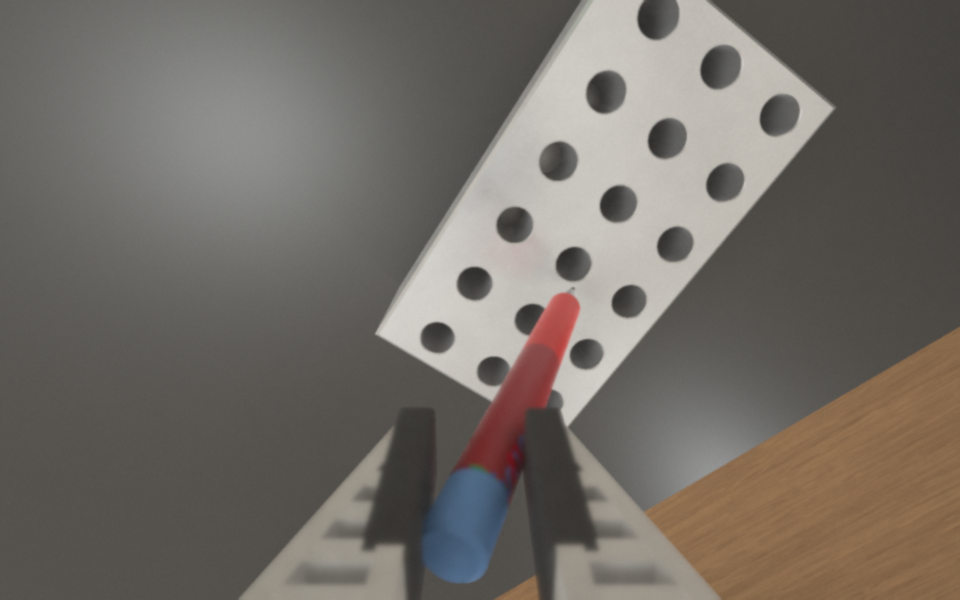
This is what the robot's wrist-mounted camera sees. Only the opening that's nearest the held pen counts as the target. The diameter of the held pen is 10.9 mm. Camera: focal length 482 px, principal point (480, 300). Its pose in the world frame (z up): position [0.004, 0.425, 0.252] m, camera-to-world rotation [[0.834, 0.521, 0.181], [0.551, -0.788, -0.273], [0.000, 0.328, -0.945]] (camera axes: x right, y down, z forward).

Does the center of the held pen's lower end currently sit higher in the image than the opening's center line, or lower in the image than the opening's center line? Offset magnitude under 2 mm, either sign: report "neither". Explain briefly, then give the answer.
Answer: Leading end at (573, 288), opening at (573, 264)
Gap along the axis ≈ 6.8 mm
Pushed straight in, it lands at (570, 283)
Its miss has a component of 18.3 px toward the bottom of the picture
Scale that way ≈ 2.43 px/mm
Offset = 18.3 / 2.43 = 7.5 mm
So: Lower
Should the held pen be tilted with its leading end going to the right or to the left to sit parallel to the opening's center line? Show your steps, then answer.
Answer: Leading end at (573, 288)
50 mm back along its center line: (550, 336)
If it were straight, that would be at (605, 341)
The difference has a component of 52.6 px to the left
At about 3.44 px/mm, that's 52.6 / 3.44 = 15.3 mm
Its tail end leans asin(15.3 / 50) = 18° that way, so its leading end points to the right
So: Left
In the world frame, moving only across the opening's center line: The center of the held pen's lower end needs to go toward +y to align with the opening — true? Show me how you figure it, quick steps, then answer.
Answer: Move to the right ≈ 1.0 mm, along [0.83, 0.55, 0.00]
Move toward the bottom of the picture ≈ -7.5 mm, along [0.55, -0.83, 0.00]
y: 1.0 × 0.55 + -7.5 × -0.83 = 6.8 mm
So: Yes
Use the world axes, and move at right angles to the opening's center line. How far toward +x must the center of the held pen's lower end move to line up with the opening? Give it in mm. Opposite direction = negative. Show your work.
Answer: Move to the right ≈ 1.0 mm, along [0.83, 0.55, 0.00]
Move toward the bottom of the picture ≈ -7.5 mm, along [0.55, -0.83, 0.00]
x: 1.0 × 0.83 + -7.5 × 0.55 = -3.3 mm
So: -3.3
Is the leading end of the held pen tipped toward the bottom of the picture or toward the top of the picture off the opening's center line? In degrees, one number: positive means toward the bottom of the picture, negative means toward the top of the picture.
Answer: 1
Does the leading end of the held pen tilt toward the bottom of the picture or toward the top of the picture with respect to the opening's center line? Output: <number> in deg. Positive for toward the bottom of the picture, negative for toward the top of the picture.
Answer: 1
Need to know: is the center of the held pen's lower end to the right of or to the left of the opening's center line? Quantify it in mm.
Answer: 1.0 mm left
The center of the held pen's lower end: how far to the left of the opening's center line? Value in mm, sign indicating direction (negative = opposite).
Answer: 1.0
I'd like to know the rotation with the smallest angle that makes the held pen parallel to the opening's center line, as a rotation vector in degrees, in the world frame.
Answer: [-9, 15, 0]
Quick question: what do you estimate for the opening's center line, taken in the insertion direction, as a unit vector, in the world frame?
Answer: [0.00, 0.00, -1.00]
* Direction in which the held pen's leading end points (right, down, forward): [0.31, -0.30, 0.90]
